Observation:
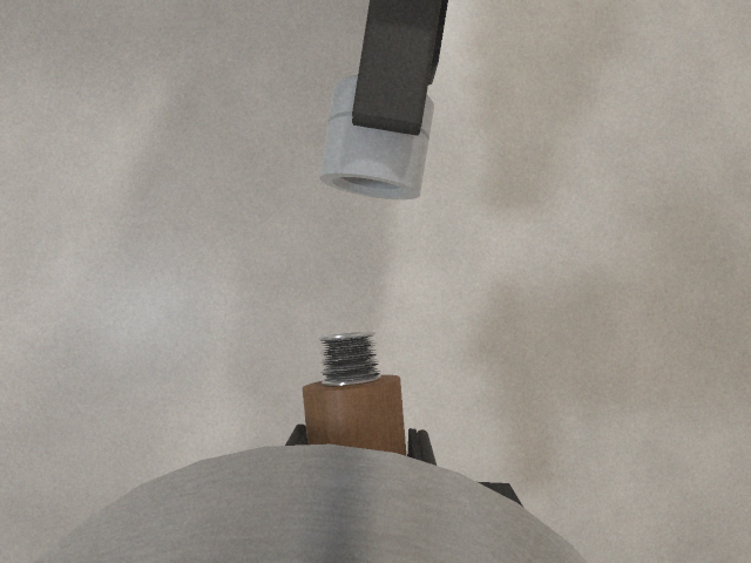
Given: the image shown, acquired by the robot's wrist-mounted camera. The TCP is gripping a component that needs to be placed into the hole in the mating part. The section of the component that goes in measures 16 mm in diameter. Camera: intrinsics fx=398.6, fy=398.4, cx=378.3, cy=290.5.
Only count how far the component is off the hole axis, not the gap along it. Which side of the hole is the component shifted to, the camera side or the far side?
The camera side, 4 mm.
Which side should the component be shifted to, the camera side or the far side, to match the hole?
The far side, 4 mm.
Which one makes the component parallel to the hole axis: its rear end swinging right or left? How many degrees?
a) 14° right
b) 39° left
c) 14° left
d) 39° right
c
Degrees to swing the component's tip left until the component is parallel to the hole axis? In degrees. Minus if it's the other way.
-14
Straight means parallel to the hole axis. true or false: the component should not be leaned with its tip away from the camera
true
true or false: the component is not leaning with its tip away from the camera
false
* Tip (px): (347, 333)
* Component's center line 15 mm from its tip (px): (352, 390)
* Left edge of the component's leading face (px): (319, 335)
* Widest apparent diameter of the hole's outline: 63 px
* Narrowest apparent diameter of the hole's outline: 13 px
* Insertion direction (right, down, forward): [0.16, -0.99, -0.05]
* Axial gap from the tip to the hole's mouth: 39 mm
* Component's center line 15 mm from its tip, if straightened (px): (338, 388)
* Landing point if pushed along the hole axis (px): (370, 184)
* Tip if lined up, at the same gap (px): (348, 330)
